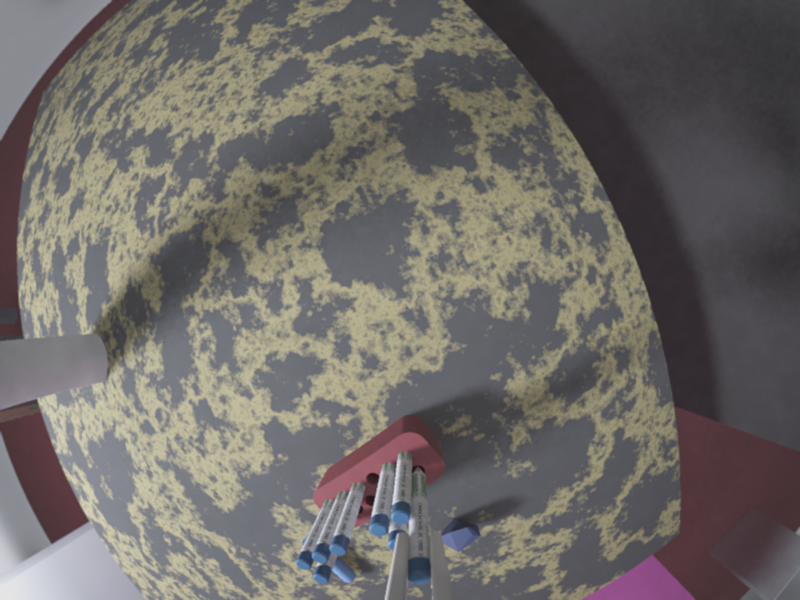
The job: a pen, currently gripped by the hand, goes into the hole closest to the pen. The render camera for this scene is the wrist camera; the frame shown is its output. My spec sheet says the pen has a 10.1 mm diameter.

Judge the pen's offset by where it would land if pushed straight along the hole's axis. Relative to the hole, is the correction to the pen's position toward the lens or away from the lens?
Away from the lens

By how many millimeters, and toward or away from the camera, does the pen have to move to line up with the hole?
5.5 mm away from the camera.

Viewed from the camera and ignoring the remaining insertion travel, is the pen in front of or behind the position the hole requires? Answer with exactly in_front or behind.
in_front
